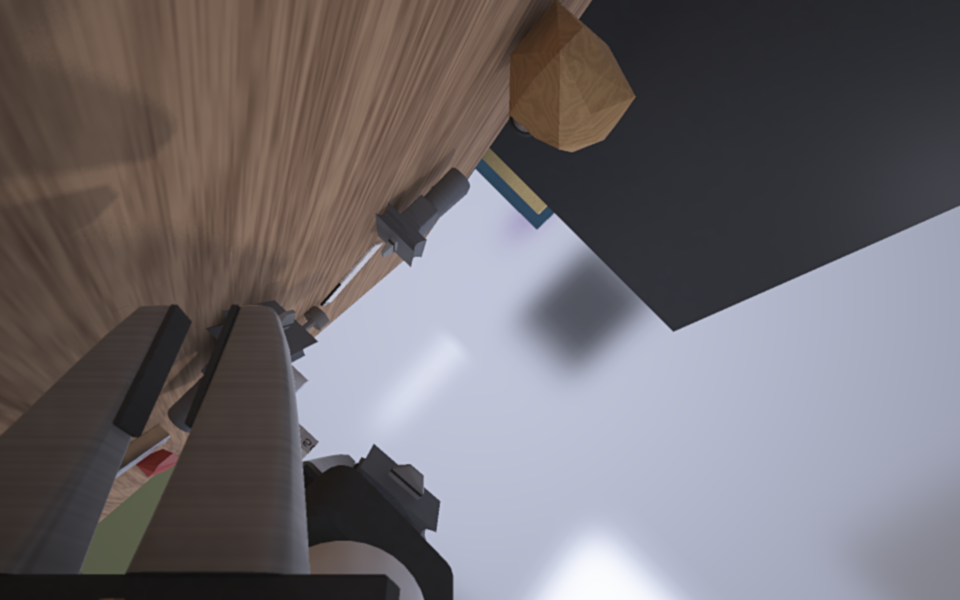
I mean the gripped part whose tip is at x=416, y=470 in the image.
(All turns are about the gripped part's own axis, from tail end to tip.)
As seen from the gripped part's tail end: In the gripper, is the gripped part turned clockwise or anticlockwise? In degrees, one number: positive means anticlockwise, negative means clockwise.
0
